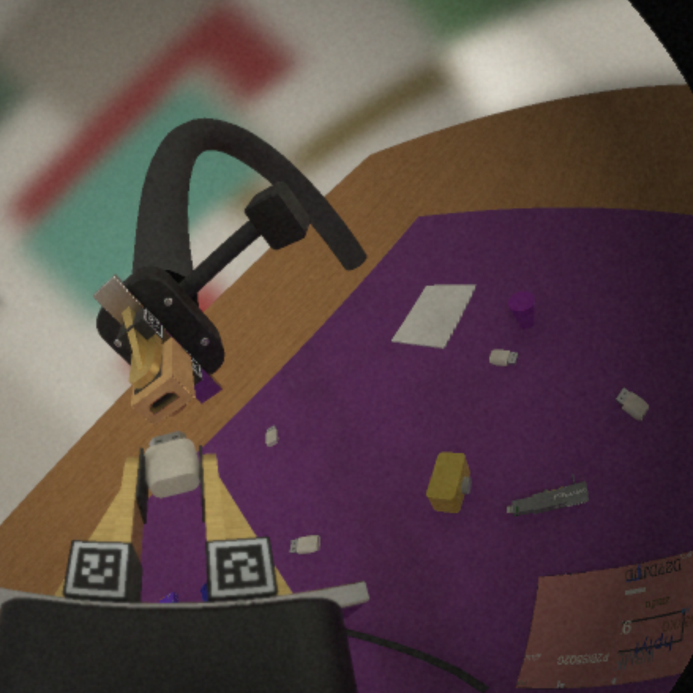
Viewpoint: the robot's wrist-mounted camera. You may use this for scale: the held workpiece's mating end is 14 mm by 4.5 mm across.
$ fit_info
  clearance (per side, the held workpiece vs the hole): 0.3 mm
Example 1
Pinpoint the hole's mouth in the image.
(162, 402)

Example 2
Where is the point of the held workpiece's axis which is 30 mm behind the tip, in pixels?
(175, 485)

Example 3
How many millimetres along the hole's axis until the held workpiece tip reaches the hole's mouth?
29.9 mm

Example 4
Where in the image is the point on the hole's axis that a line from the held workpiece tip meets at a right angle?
(162, 447)

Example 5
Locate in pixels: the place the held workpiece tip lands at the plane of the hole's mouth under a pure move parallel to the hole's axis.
(167, 393)

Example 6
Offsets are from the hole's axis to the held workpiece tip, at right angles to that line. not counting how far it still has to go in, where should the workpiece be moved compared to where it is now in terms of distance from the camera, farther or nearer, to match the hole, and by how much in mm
farther, 4.7 mm

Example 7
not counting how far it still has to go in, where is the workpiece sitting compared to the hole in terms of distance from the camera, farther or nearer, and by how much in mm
nearer, 4.7 mm

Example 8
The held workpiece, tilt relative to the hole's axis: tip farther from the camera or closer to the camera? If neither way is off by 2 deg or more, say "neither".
Farther

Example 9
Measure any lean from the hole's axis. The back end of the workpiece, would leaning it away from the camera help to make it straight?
Yes

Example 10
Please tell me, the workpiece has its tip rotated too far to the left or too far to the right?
Too far to the left.

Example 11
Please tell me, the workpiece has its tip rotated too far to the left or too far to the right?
Too far to the left.

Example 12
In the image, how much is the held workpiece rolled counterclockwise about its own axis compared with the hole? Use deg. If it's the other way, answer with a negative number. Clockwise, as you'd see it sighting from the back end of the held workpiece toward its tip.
-27

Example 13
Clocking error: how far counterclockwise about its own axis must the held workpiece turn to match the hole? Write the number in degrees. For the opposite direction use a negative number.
27

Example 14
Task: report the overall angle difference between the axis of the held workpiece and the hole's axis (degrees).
14 deg
